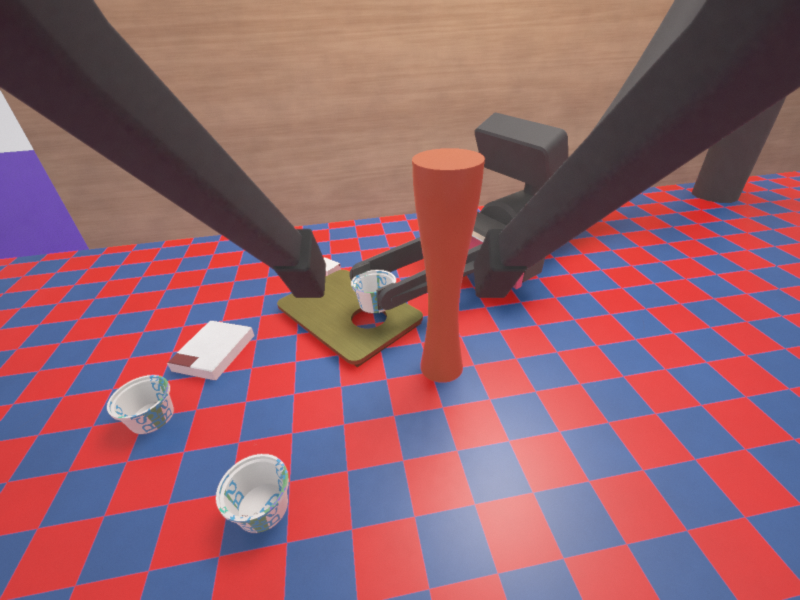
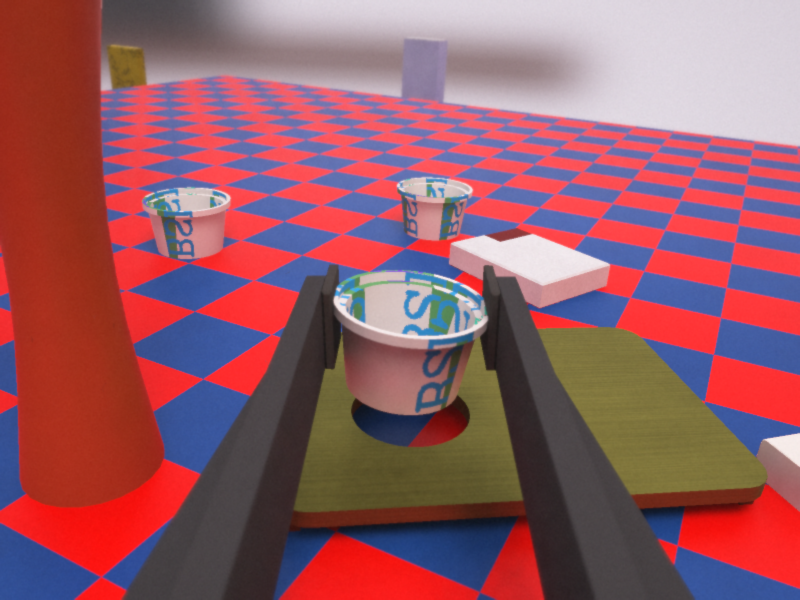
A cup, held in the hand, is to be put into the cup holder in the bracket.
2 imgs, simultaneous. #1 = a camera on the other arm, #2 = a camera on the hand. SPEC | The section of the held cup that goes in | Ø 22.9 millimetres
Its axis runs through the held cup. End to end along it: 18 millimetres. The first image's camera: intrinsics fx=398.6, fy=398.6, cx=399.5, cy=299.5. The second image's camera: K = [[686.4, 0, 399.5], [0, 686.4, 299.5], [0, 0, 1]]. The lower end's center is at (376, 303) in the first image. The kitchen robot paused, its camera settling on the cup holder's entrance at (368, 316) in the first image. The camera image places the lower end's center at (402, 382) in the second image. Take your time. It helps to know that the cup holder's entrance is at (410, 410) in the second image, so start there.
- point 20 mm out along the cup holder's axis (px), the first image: (366, 293)
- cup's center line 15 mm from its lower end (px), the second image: (409, 316)
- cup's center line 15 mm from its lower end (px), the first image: (374, 285)
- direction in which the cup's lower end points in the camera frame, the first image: [0.06, 0.84, 0.54]
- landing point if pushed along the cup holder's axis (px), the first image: (377, 315)
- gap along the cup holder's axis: 10.5 mm
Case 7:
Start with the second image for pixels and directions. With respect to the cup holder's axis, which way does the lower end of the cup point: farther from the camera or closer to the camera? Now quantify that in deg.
0°
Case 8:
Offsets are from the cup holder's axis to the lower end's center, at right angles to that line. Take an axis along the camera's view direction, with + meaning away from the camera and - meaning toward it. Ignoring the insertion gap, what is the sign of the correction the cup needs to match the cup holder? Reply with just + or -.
+
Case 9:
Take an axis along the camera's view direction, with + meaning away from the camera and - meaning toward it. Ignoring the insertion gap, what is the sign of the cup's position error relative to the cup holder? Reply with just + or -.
-
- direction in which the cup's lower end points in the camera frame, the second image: [-0.10, 0.90, 0.42]
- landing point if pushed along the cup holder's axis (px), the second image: (399, 425)
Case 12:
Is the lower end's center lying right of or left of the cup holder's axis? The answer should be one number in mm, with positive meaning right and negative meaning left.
-2.1
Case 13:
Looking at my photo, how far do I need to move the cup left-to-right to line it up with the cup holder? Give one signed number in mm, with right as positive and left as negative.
+2.1 mm
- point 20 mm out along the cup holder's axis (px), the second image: (415, 328)
